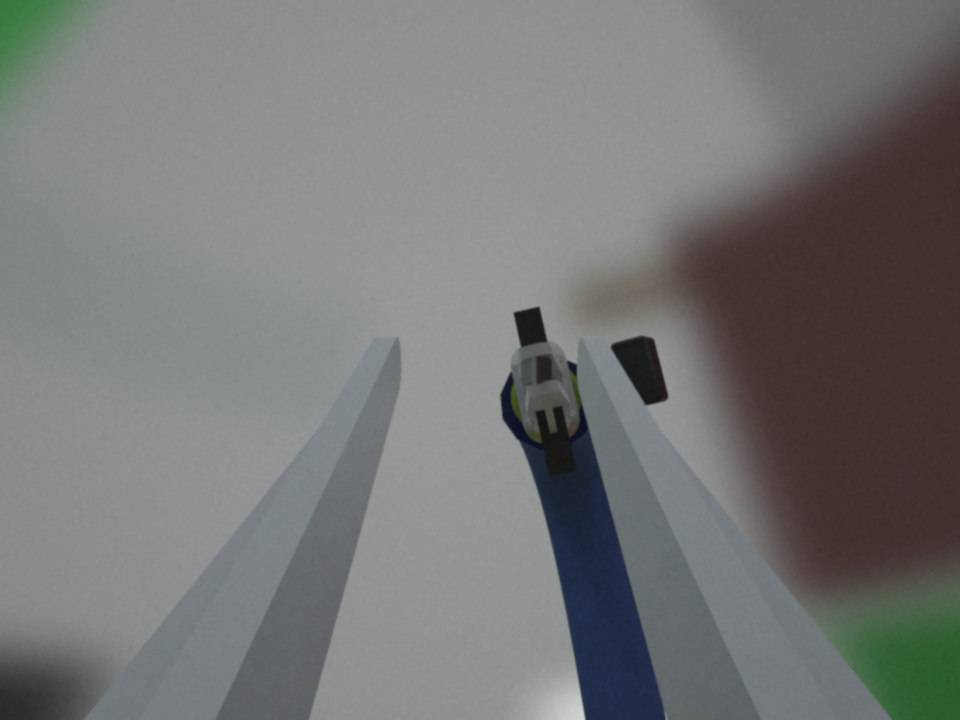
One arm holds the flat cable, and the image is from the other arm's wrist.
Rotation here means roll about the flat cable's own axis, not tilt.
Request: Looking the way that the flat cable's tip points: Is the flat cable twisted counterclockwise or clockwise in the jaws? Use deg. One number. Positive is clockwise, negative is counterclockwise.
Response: -13
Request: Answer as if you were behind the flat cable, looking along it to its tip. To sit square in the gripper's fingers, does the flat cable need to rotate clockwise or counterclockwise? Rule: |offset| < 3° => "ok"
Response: Clockwise
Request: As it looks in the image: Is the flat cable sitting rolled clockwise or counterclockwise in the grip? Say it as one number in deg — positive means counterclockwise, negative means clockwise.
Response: -13
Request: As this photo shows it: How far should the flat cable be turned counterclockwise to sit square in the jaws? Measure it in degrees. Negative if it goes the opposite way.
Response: 13
